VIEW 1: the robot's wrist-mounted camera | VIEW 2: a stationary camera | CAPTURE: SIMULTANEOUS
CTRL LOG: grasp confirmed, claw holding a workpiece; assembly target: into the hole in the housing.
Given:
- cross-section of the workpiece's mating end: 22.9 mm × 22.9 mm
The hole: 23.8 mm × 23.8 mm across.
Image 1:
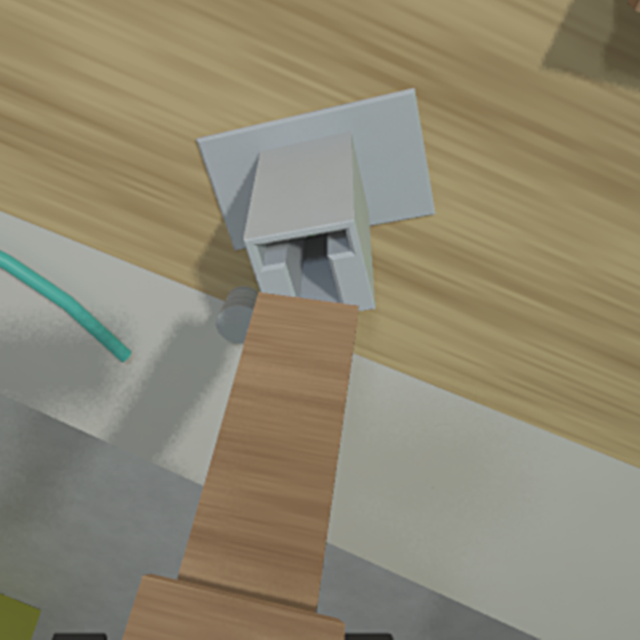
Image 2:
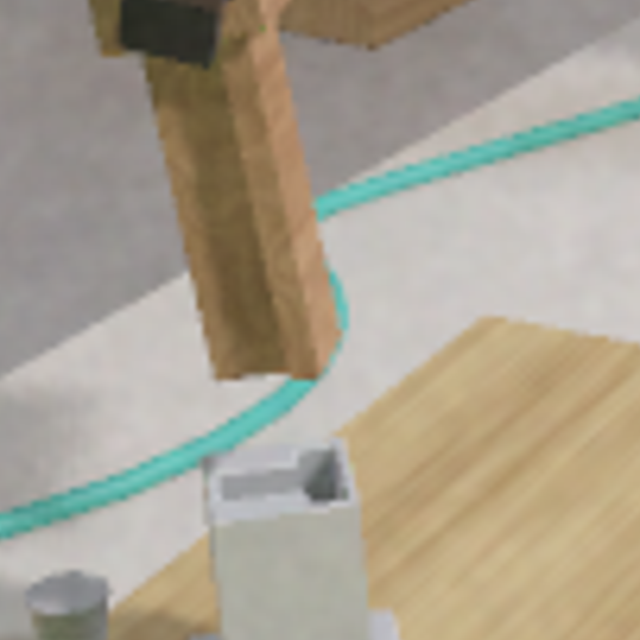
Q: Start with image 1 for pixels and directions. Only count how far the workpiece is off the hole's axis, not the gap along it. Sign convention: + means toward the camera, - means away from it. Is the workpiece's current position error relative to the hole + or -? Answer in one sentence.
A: The error is +.
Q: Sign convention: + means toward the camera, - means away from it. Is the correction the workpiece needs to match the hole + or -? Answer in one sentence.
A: The correction is -.
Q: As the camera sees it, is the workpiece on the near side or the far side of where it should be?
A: the near side
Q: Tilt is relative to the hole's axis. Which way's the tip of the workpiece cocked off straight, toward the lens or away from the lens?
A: Toward
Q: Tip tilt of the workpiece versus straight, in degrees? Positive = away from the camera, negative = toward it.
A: -8°
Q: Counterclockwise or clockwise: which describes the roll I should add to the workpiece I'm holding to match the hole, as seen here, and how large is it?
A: Counterclockwise, 16°.
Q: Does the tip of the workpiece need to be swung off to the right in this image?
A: No.
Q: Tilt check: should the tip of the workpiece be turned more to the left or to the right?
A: left
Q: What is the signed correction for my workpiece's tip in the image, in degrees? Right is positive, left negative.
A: -6°
